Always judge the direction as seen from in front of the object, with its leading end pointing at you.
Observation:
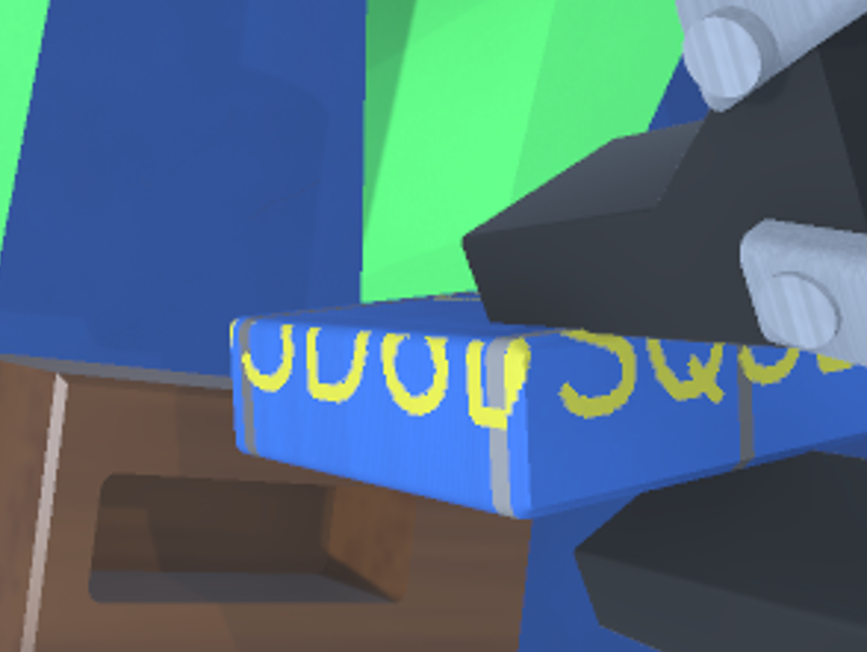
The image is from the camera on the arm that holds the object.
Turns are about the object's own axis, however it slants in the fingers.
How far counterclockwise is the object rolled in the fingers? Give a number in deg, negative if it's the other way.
22
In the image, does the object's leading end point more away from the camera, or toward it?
away
